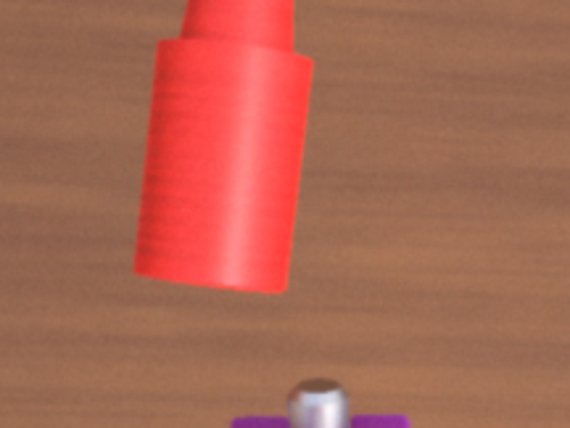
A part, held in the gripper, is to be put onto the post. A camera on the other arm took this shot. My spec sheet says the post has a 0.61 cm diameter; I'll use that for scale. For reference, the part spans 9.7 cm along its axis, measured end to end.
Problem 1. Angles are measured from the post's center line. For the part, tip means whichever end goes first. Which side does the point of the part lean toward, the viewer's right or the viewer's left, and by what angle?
The viewer's left, 9°

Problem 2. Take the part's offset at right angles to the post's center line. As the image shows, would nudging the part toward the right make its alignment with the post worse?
No

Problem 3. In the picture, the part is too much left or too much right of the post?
Too much left

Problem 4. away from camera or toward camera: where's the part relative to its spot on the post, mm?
away from camera, 7 mm

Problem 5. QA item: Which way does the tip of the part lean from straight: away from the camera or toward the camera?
The tip leans 14° toward the camera.
